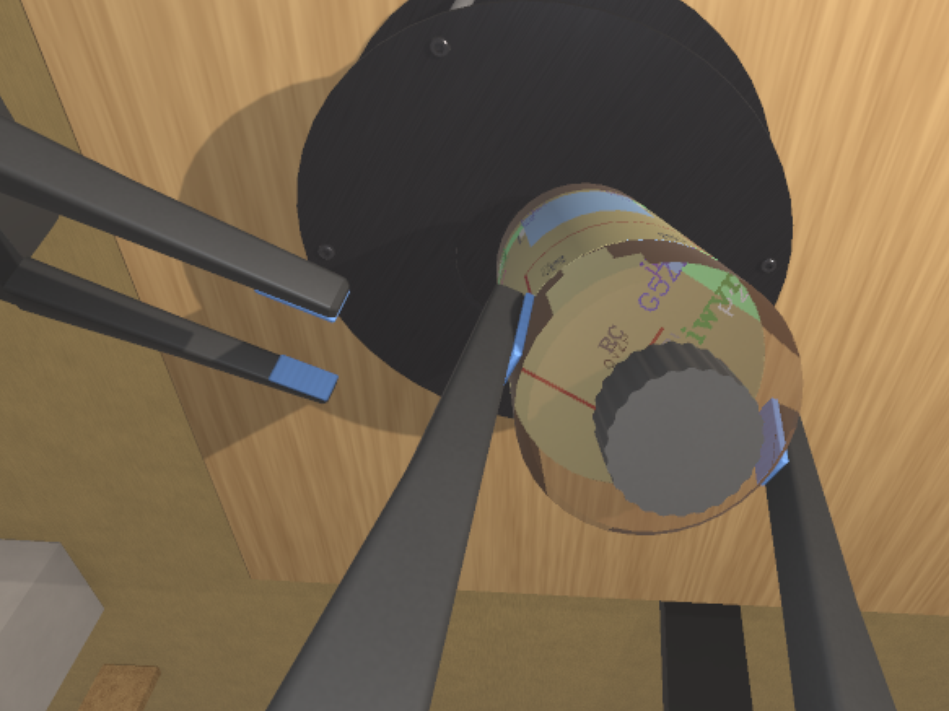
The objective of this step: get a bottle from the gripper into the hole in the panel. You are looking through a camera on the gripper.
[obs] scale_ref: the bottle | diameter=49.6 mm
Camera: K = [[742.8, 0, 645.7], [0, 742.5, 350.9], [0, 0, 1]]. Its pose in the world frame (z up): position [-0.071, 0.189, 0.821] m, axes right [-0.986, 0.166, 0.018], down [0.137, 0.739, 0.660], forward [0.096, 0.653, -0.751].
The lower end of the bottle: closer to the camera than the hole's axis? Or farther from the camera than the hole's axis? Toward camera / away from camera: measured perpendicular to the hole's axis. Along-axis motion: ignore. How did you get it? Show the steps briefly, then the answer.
Leading end at (583, 269), hole at (531, 267)
Gap along the axis ≈ 37.9 mm
Pushed straight in, it lands at (588, 202)
Its miss has a component of 72.2 px closer to the camera
Scale that way ≈ 2.49 px/mm
Offset = 72.2 / 2.49 = 29.0 mm
Answer: Closer

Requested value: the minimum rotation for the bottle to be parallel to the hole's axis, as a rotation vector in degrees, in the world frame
[-19, 15, 0]

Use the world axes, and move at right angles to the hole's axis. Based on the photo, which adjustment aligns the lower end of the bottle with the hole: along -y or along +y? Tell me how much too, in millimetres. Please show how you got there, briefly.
Move right ≈ -16.3 mm, along [-0.94, 0.35, 0.00]
Move farther from the camera ≈ 29.0 mm, along [0.35, 0.94, 0.00]
y: -16.3 × 0.35 + 29.0 × 0.94 = 21.6 mm
Answer: +y, 21.6 mm

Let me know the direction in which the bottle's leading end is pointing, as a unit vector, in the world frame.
[0.25, 0.32, -0.91]

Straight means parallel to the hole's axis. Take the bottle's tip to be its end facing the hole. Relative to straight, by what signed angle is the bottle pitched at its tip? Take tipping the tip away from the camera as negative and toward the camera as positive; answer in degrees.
-23°

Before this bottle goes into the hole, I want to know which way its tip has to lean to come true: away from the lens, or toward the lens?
Toward the lens

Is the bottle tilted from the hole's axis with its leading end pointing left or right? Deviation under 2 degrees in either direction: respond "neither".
Left

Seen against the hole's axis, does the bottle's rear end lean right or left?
Right

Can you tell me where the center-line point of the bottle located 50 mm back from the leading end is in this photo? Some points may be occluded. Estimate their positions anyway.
(613, 320)

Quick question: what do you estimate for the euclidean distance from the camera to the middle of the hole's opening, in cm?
26.5 cm

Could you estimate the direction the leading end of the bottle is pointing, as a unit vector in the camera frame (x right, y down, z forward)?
[-0.21, -0.33, 0.92]

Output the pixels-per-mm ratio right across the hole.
2.9
